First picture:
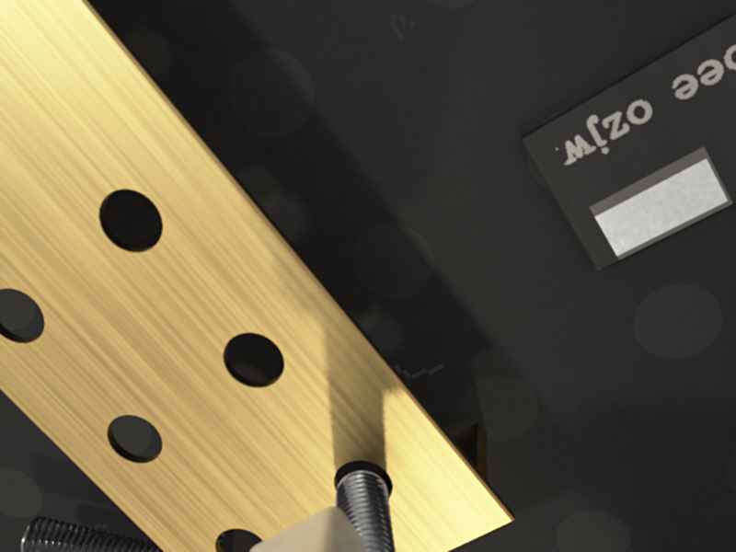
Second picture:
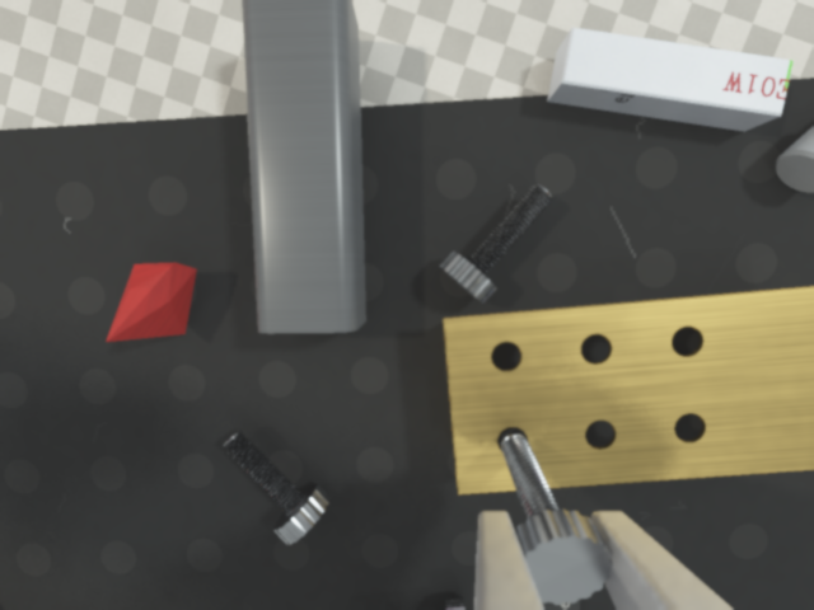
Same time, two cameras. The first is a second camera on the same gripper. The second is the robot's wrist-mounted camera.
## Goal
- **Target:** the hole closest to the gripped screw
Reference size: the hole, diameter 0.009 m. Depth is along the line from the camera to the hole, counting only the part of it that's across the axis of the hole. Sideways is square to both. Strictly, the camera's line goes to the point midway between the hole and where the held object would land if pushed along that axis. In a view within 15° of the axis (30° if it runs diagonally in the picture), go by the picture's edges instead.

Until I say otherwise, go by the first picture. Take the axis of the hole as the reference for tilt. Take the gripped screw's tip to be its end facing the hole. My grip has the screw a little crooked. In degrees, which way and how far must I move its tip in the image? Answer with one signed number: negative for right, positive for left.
-9°

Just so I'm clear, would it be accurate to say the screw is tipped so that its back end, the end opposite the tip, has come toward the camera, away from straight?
Yes

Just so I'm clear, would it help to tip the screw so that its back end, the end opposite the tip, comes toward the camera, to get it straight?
No
